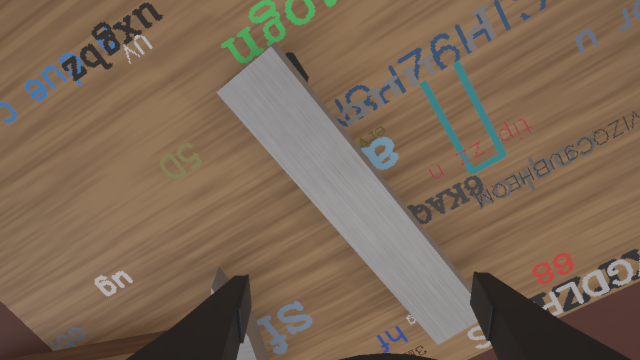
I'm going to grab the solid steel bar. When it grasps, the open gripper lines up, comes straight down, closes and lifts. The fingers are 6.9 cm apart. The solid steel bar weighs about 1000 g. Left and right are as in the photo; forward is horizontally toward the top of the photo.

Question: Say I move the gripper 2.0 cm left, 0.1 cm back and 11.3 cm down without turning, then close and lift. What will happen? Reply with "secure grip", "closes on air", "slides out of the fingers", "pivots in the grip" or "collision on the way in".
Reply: collision on the way in
